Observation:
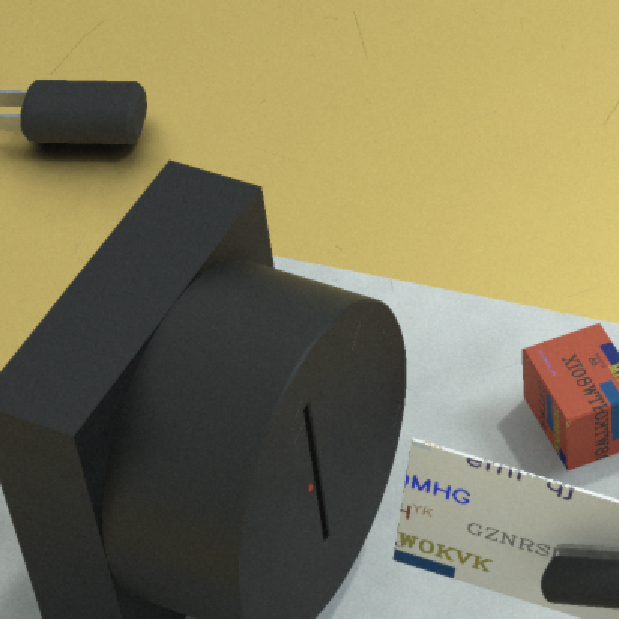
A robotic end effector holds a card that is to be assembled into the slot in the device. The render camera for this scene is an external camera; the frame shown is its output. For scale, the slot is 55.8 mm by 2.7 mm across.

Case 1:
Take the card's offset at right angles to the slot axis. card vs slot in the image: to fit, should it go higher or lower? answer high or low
low
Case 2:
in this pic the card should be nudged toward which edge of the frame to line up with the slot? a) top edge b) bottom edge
b
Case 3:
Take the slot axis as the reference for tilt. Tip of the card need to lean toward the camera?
No
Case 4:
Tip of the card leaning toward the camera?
Yes
